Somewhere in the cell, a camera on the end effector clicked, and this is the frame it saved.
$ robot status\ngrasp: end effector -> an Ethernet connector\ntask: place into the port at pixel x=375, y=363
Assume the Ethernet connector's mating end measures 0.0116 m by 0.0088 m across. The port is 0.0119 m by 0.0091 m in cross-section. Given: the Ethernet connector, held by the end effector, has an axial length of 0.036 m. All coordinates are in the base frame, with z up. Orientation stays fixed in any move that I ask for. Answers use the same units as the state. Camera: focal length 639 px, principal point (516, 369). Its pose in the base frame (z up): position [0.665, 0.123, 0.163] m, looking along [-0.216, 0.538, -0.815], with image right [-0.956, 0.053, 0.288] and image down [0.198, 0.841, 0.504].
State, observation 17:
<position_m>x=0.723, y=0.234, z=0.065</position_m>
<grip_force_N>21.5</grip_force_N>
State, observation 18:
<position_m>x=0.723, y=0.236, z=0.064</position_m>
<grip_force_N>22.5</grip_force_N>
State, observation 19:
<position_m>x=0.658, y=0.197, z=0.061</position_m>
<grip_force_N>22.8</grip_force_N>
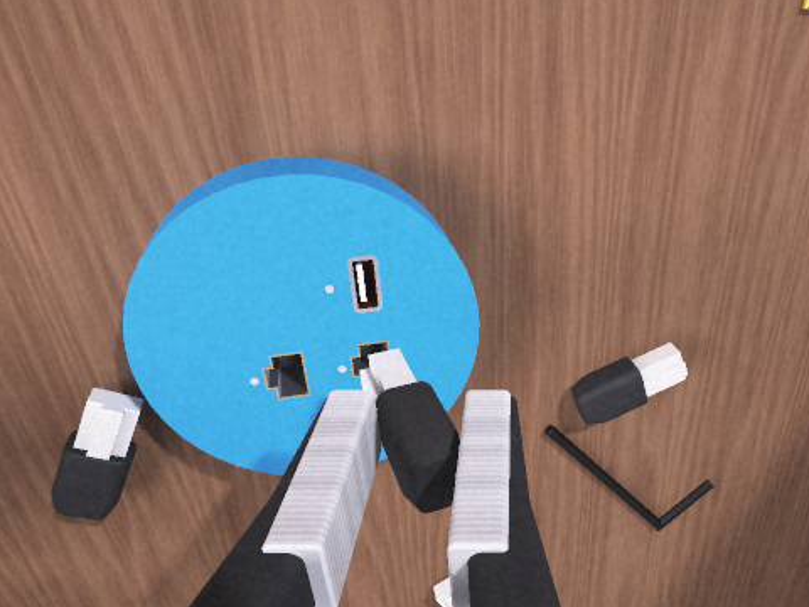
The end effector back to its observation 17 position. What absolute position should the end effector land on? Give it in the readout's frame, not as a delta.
x=0.723, y=0.234, z=0.065
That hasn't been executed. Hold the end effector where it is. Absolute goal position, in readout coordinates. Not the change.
x=0.658, y=0.197, z=0.061
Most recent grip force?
22.8 N
